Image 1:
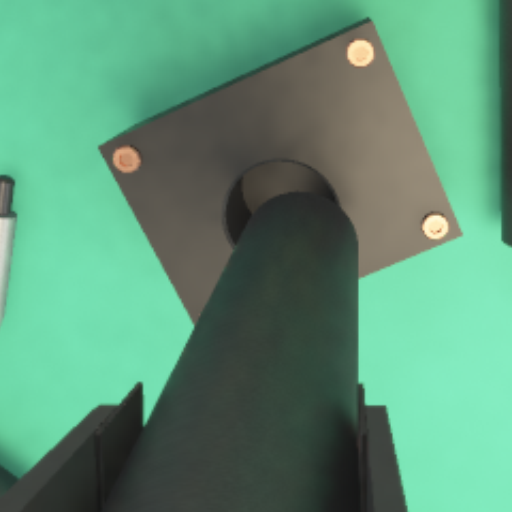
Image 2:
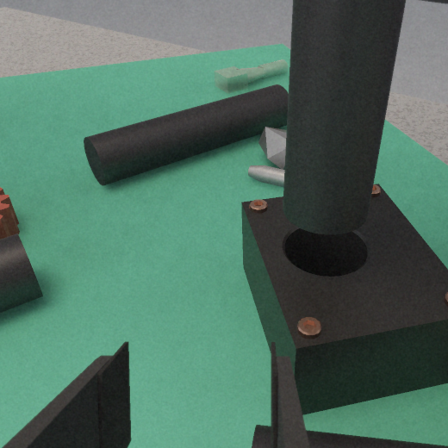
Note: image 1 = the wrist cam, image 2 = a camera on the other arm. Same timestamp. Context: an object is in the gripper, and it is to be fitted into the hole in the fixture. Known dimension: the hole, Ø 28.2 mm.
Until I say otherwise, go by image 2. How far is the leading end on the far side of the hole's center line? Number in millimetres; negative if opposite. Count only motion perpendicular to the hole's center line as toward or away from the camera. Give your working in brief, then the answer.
Image 2: leading end at (325, 209), hole at (326, 246)
Image 1: leading end at (300, 248), hole at (281, 217)
Let g be the gap along the axis, d the offset away from image 2's camera, and s the offset to the right in image 2
s ≈ -1.5 mm
In image 2 it looks 11.4 mm out along the axis: 0.78 g + 0.63 d = 11.4
In image 1 it looks 5.9 mm across the axis (right is positive): -0.95 d - 0.3 s = 5.9
Solving: g = 19.2 mm, d = -5.7 mm
Answer: -5.7
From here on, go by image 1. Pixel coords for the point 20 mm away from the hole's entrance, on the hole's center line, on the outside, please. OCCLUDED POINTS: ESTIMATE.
(274, 243)
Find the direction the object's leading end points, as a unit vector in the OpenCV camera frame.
[0.02, -0.26, 0.96]
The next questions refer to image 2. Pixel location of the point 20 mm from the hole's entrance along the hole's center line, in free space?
(331, 197)
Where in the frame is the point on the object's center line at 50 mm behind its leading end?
(343, 41)
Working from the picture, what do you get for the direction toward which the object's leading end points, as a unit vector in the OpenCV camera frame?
[-0.01, 0.80, 0.60]
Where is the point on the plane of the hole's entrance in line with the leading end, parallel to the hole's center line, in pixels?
(320, 256)
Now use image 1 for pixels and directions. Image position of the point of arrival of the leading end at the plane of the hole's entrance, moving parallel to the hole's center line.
(304, 223)
